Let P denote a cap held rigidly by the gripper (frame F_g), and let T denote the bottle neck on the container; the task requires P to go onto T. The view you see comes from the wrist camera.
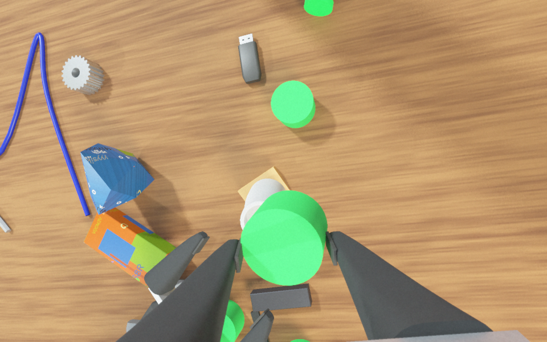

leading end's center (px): (291, 223)
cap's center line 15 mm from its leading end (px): (285, 236)
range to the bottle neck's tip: 22.2 cm
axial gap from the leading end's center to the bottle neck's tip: 59.4 mm
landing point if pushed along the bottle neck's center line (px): (291, 192)
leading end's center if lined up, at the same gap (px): (250, 262)
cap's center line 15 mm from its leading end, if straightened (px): (291, 235)

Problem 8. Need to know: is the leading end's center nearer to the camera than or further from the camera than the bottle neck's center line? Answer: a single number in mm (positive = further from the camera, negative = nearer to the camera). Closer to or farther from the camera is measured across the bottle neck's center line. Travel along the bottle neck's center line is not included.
-27.4

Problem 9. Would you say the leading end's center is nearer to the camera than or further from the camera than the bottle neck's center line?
nearer

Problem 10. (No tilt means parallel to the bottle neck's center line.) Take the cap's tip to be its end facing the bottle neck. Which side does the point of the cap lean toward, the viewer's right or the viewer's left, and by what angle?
The viewer's right, 10.9°

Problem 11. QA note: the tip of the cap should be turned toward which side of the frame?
Left

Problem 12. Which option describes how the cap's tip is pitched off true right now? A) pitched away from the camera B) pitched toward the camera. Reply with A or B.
B

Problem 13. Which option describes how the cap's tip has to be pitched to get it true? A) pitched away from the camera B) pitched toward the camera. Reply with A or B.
A

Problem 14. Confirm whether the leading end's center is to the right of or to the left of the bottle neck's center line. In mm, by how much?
19.3 mm right

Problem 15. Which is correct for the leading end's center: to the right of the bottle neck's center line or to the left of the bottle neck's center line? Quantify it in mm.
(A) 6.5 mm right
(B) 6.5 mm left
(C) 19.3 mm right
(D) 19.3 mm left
C
